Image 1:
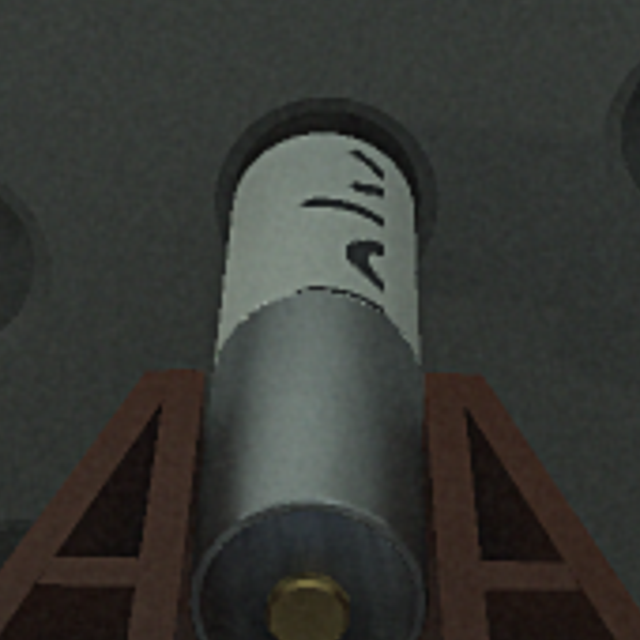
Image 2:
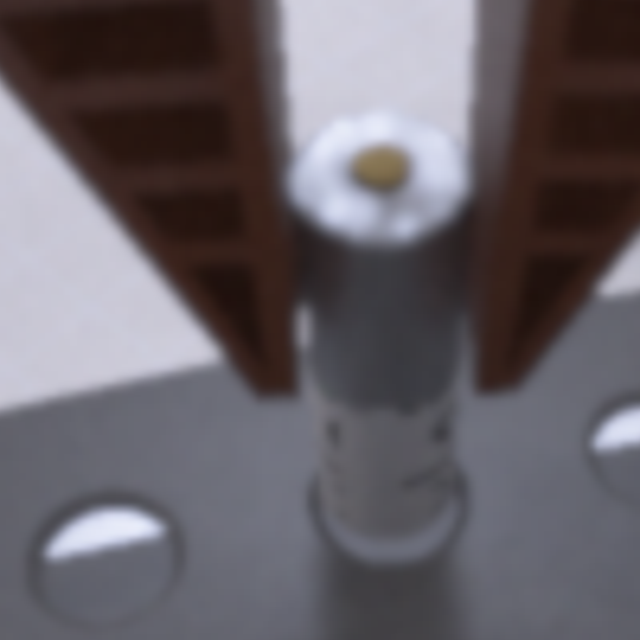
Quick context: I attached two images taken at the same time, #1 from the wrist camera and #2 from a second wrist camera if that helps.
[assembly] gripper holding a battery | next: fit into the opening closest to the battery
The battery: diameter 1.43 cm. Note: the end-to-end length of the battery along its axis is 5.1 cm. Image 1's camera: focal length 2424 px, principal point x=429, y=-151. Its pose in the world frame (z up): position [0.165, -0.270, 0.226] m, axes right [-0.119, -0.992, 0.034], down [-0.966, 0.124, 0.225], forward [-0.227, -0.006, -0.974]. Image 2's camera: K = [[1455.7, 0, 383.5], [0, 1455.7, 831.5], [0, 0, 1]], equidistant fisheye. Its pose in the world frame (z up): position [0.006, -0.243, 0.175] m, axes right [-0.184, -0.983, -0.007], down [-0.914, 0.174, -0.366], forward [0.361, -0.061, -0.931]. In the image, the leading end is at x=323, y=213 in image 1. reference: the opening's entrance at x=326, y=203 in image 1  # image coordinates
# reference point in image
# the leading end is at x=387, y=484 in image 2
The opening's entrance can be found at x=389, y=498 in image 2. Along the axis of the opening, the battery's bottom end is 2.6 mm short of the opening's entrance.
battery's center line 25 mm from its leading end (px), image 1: x=316, y=381
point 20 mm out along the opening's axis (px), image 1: x=324, y=305
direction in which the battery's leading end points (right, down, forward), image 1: [-0.02, -0.32, 0.95]
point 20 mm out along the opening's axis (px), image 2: x=388, y=382
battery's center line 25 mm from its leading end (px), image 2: x=384, y=352
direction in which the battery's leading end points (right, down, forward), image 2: [0.01, 0.27, 0.96]
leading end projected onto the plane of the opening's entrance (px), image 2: x=387, y=497
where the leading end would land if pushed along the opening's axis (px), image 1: x=323, y=202

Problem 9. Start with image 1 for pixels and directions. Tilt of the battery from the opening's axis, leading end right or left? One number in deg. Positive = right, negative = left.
0

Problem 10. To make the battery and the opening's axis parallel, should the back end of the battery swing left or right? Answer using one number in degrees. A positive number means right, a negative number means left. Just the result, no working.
0

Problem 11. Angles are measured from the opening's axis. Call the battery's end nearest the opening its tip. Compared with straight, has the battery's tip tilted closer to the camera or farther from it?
Closer to the camera.

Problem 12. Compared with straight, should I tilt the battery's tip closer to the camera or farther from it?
Farther from the camera.

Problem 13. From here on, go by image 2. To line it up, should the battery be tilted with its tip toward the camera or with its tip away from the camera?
Tilt it 6° with its tip toward the camera.
